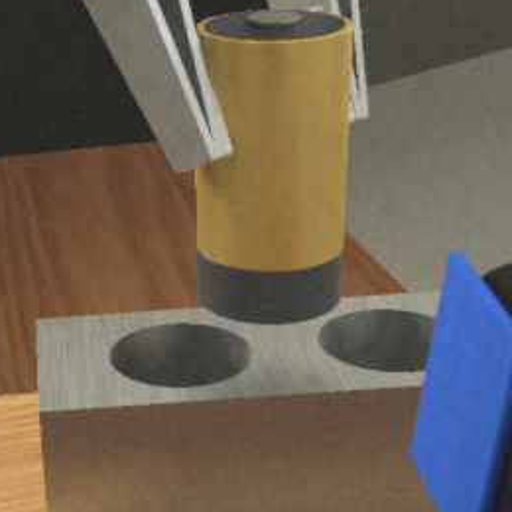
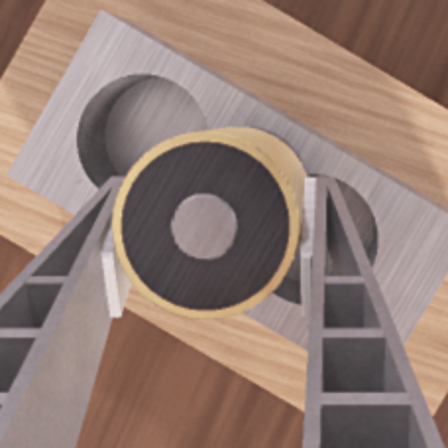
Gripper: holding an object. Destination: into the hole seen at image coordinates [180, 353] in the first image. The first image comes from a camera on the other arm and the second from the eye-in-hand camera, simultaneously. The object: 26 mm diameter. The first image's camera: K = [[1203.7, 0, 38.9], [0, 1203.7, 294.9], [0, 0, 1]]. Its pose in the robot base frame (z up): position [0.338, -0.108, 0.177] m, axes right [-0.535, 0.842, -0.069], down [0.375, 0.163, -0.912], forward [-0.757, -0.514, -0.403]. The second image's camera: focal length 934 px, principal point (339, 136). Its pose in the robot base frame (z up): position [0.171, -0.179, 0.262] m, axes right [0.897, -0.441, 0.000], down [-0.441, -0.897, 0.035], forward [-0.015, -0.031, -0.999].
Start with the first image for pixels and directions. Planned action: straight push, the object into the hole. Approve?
No. Shift the object 16.4 mm left. Then guide it straight in.

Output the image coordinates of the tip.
(268, 295)

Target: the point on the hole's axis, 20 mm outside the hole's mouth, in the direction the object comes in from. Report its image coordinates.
(177, 256)

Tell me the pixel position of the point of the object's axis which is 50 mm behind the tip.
(273, 23)

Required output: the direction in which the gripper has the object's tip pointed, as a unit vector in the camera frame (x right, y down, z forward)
[0.06, 0.91, 0.41]

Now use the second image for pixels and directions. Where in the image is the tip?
(244, 194)

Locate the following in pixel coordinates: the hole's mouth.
(312, 240)

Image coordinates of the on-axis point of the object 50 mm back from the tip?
(205, 226)

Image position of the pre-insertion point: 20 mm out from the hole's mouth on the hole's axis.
(309, 255)

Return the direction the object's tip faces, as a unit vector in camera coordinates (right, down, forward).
[0.01, -0.03, 1.00]

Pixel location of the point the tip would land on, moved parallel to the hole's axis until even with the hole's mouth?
(250, 188)

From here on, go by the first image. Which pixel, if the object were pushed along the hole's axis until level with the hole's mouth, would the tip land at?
(267, 354)

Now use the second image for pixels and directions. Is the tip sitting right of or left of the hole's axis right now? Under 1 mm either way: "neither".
left
